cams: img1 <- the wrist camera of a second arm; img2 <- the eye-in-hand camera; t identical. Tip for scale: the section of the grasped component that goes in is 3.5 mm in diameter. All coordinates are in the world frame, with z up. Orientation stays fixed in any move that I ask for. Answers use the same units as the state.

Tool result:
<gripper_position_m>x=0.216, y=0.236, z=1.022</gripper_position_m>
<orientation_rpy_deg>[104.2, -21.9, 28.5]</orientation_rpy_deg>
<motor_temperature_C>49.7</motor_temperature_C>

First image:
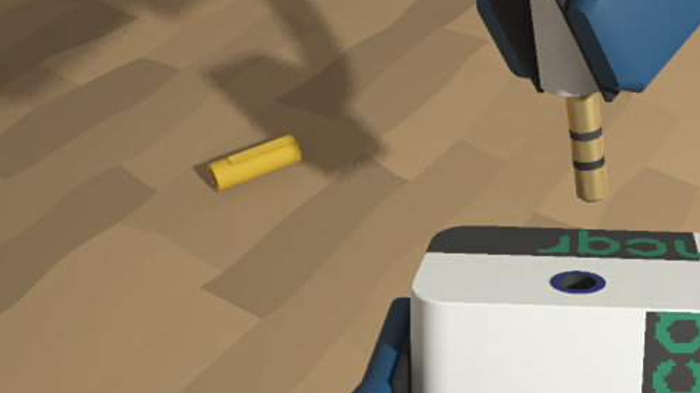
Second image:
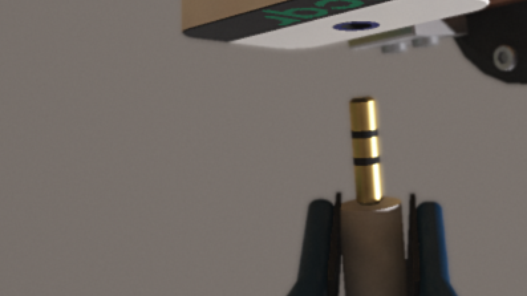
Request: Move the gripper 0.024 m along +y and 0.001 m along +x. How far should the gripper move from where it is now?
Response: x=0.001, y=0.024, z=0.000
